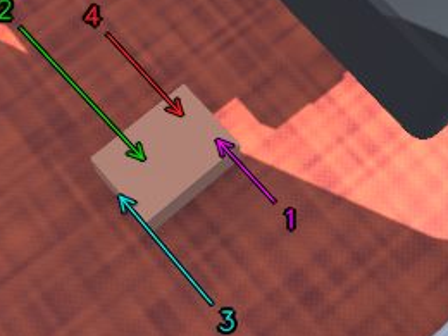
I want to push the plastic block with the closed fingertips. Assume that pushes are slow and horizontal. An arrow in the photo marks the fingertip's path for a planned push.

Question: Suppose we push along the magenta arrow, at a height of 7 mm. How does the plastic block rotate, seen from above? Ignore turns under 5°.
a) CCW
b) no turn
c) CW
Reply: a
